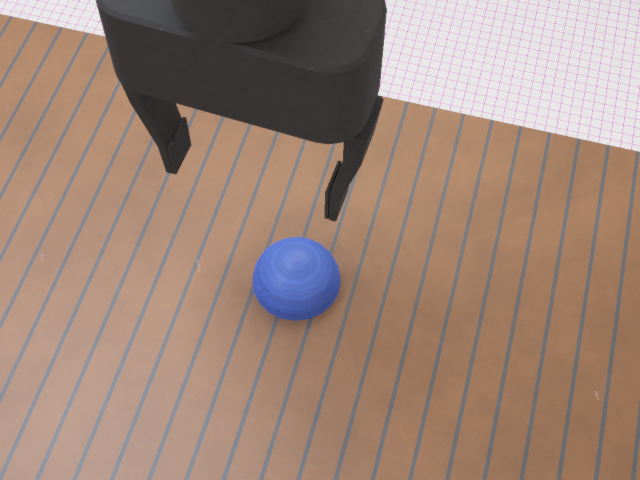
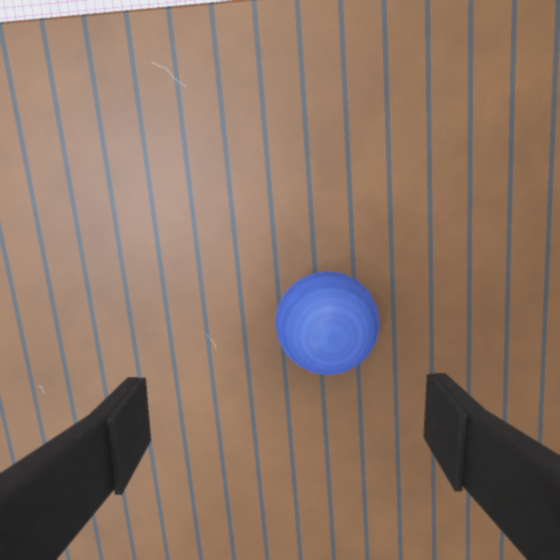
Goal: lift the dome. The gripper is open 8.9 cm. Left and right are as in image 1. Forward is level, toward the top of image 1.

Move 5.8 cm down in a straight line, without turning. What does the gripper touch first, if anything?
Nothing
